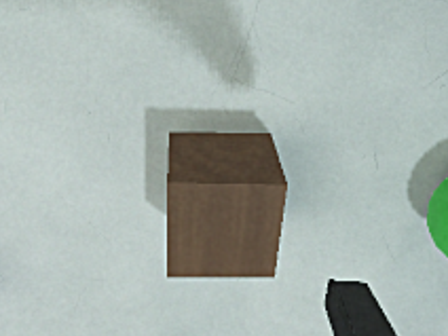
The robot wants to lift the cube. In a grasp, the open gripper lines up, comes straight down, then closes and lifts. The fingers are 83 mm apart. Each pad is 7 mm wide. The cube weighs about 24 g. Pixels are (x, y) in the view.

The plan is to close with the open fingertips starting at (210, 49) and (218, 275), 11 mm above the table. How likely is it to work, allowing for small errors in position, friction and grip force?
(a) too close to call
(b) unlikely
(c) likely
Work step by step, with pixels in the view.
Way in: clear.
The fingers overlap it by 23 mm from their tips.
Width at the pads: 34 mm
Once gripped, the pads press on it head-on.
Weight: about 24 g
Center of mass: (220, 203), 1 mm horizontally from the middle of where it's gripped
The pads can hold that.
Answer: c
